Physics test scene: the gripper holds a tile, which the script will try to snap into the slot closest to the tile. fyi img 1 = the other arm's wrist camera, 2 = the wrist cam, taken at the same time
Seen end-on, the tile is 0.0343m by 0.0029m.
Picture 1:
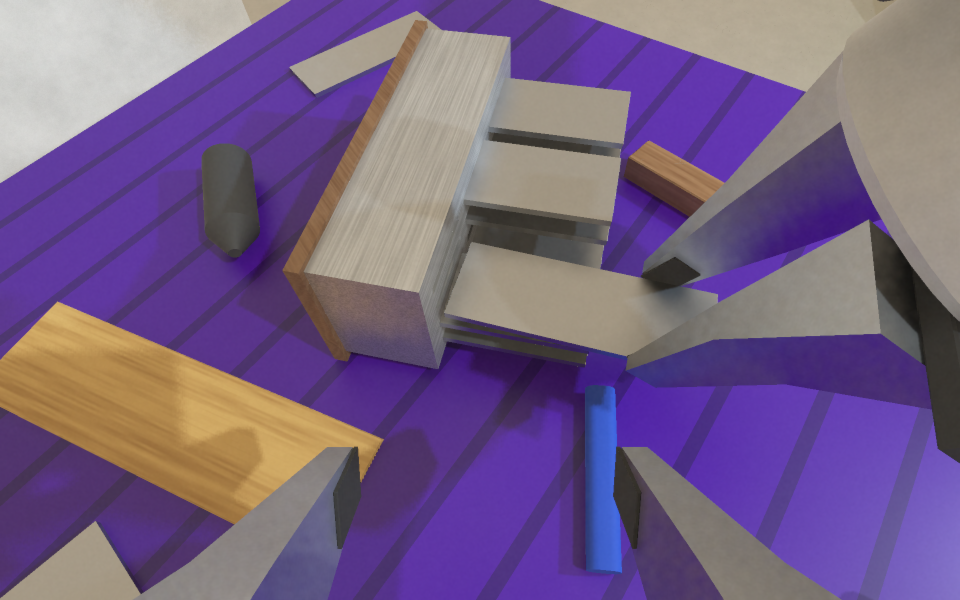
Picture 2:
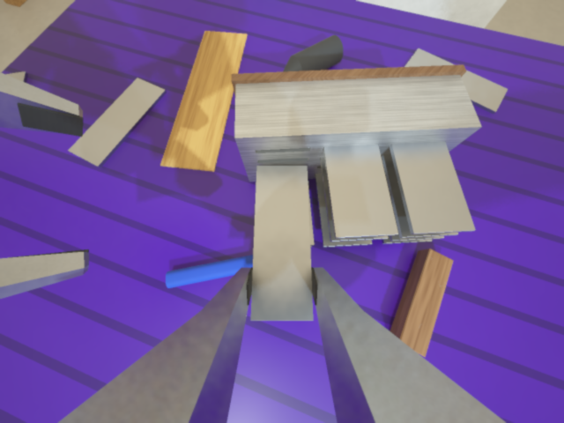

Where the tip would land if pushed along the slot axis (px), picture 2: (281, 162)
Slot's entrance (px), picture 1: (449, 271)
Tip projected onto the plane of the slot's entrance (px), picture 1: (449, 276)
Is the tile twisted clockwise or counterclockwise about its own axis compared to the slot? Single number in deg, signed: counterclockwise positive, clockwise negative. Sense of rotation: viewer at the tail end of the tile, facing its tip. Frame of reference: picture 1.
0.0
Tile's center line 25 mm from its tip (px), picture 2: (281, 200)
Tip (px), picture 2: (281, 166)
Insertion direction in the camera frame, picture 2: [-0.05, -0.95, 0.30]
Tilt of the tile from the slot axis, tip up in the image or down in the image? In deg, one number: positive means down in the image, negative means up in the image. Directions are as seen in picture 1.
-2.8
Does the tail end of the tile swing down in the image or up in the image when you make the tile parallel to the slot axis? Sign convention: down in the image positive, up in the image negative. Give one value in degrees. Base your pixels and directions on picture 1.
-2.8
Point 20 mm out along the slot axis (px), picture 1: (499, 280)
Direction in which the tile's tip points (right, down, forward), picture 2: [0.00, -0.96, 0.29]
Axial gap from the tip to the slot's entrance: 3.7 mm
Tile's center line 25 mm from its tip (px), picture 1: (521, 292)
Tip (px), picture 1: (458, 278)
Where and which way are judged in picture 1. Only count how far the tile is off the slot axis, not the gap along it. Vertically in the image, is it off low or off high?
Low
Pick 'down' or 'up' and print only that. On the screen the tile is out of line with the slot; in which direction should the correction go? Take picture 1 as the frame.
up
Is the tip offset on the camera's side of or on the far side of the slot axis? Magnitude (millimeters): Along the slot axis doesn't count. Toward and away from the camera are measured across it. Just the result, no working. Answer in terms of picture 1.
1.0 mm to the far side
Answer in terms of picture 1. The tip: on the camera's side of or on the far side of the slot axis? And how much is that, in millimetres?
1.0 mm to the far side
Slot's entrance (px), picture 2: (283, 160)
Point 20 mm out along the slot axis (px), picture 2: (284, 187)
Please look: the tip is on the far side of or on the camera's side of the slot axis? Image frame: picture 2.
Far side
